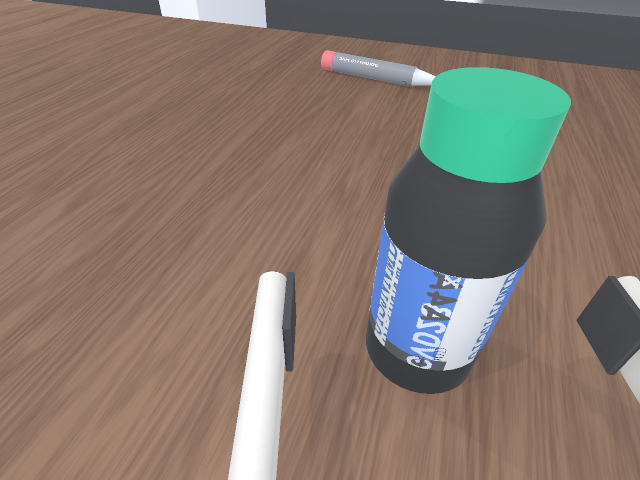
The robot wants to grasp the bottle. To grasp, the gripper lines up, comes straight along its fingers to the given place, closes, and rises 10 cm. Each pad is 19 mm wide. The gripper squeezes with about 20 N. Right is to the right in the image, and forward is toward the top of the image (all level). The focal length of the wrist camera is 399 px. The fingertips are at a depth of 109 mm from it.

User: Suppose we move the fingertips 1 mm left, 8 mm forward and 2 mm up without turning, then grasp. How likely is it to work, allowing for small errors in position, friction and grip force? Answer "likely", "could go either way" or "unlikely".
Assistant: likely
